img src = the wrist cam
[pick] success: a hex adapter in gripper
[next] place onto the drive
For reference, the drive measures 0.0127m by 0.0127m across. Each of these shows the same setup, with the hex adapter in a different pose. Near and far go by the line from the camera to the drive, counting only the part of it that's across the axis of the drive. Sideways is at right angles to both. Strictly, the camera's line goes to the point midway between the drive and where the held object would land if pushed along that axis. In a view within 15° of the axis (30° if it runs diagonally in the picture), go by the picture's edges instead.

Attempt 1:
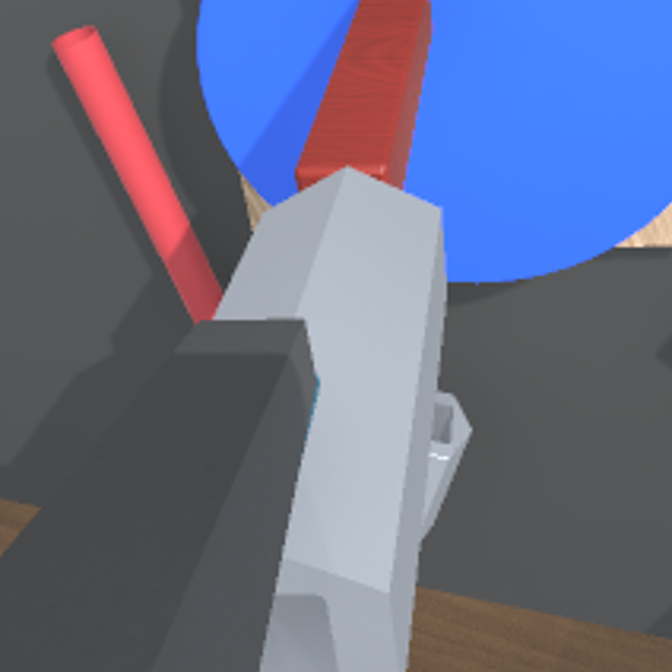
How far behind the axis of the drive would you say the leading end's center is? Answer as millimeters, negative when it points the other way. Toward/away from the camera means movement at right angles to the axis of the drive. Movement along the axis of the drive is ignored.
-1

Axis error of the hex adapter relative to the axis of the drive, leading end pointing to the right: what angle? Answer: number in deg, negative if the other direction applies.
1

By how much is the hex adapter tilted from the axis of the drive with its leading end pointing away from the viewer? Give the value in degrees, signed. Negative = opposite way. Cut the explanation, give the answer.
5

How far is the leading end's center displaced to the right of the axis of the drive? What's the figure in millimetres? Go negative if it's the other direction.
3

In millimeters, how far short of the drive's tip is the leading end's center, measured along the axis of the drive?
9 mm

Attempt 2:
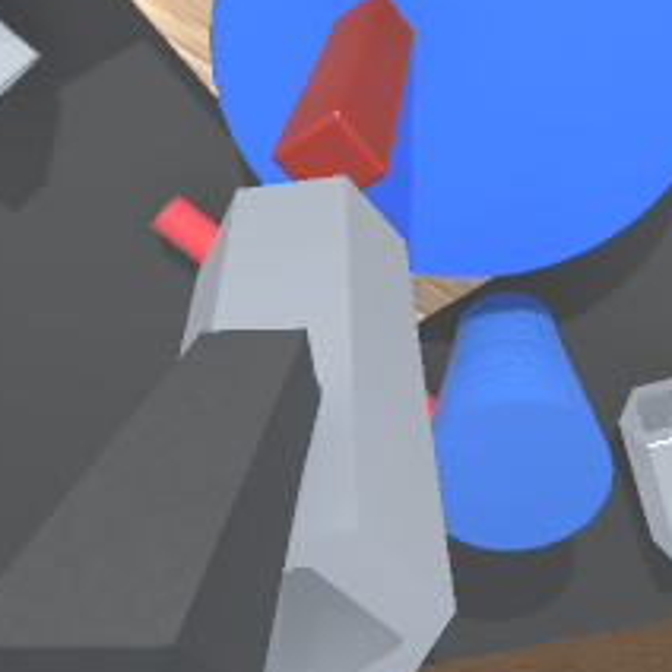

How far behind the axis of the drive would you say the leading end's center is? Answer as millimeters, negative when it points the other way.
3

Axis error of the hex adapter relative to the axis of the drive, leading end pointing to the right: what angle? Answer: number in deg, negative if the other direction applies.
-9

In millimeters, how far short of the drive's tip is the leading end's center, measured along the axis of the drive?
18 mm

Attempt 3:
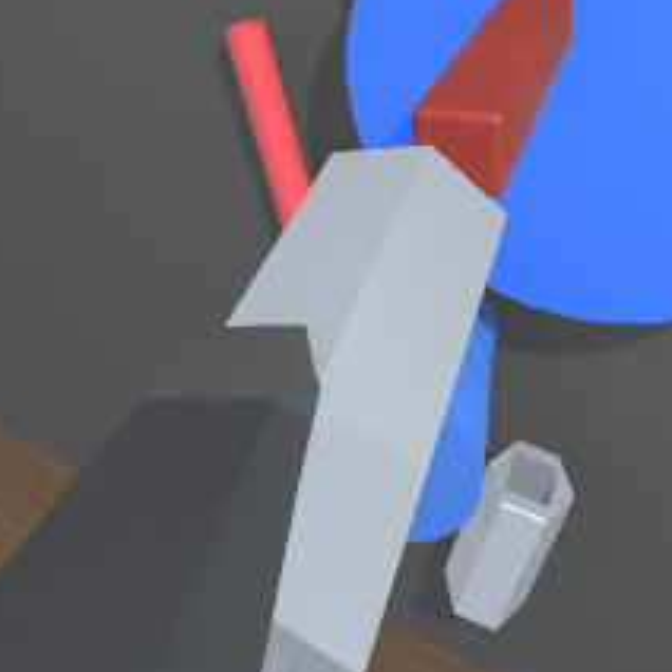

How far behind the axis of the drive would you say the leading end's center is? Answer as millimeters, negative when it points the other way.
3

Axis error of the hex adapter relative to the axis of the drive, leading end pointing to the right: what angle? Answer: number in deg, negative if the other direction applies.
-5

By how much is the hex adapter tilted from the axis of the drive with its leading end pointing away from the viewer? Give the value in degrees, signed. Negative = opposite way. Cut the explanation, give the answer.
-10

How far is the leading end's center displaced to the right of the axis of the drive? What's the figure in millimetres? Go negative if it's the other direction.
-1

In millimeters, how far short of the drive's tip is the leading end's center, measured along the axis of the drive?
13 mm

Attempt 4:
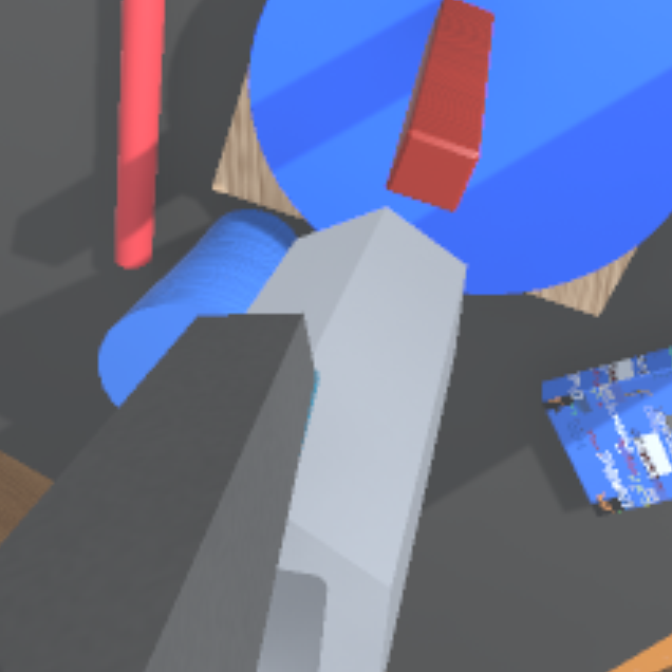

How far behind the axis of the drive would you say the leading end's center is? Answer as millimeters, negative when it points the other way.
0

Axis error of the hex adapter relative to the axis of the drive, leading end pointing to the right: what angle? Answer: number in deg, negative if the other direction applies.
5

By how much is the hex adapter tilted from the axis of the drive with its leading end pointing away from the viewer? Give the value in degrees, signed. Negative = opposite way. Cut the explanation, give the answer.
10

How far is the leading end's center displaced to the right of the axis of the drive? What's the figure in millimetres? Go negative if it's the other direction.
-4

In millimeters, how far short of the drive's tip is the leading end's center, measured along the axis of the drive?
31 mm
